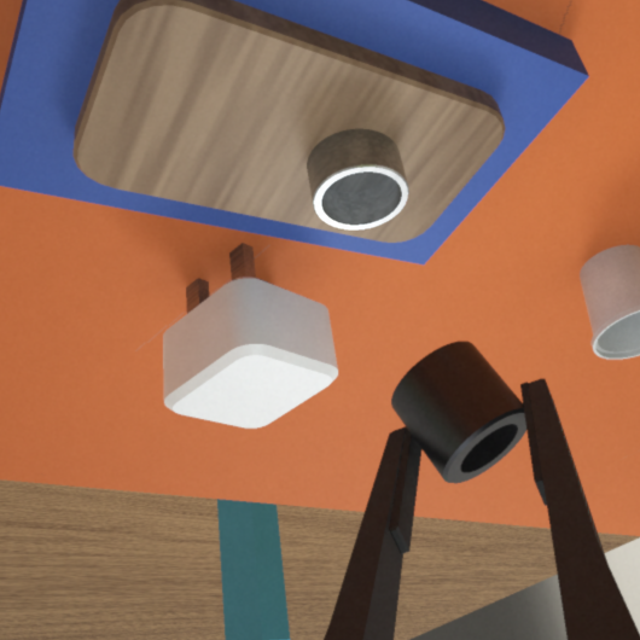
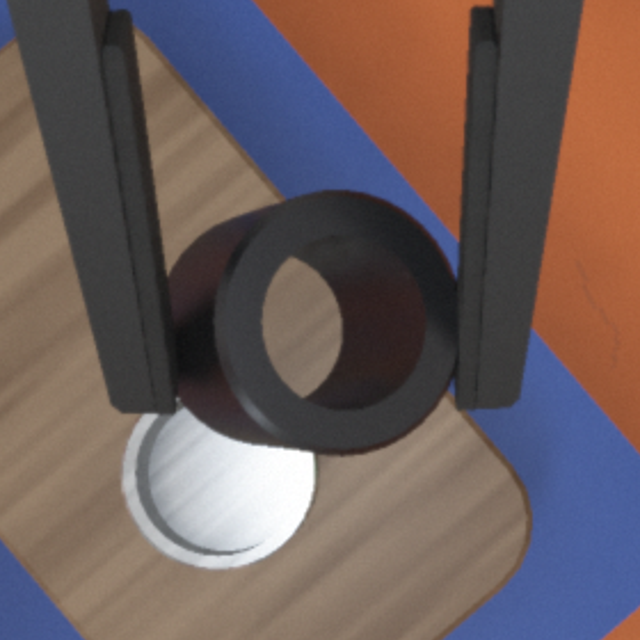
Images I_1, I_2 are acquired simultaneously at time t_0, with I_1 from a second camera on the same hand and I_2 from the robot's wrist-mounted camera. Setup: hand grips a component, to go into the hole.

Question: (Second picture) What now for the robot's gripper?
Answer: Tilt the component's tail end 22 deg left and 3 deg up in the image, pivoting on its leading end. Move the component 9.4 mm left and 11.6 mm down in the image. Then slide it straight in.
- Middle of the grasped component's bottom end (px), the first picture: x=434, y=378
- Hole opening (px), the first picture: x=361, y=199
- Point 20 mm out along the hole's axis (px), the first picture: x=376, y=267
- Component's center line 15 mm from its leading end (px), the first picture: x=482, y=440
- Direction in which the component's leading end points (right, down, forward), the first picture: [-0.58, -0.65, 0.50]
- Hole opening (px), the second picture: x=218, y=472
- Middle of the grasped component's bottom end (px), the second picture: x=270, y=329
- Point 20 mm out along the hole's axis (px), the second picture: x=200, y=473
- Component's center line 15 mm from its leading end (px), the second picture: x=336, y=323
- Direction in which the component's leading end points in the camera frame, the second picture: [-0.37, -0.02, 0.93]
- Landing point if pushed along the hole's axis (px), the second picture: x=299, y=373
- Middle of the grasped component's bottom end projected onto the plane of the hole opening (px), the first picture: x=381, y=155
